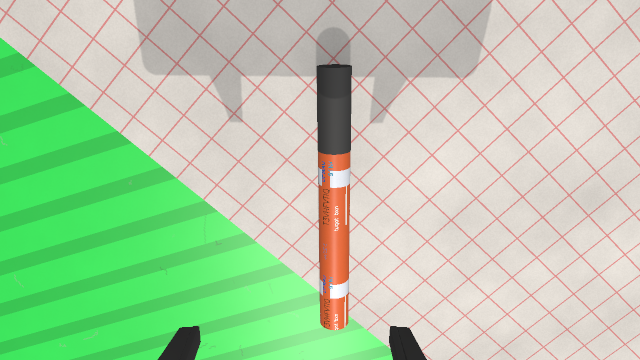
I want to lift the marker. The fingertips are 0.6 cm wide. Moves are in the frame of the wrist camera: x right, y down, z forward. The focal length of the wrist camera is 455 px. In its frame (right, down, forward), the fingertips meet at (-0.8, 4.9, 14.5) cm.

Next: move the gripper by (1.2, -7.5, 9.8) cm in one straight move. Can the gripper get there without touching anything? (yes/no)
no

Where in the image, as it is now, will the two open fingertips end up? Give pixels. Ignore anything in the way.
(272, 130) and (384, 131)

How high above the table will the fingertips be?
-1.6 cm

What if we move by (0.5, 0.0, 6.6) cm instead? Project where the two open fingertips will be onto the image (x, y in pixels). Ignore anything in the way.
(249, 285) and (378, 285)

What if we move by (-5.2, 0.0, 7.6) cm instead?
(133, 280) and (257, 280)

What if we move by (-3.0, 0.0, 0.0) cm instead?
(105, 333) and (294, 333)

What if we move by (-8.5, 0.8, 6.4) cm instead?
(51, 302) and (182, 302)

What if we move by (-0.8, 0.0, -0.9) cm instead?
(165, 343) and (366, 343)

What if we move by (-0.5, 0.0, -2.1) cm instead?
(159, 359) and (380, 359)

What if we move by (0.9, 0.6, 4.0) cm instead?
(247, 315) and (395, 315)
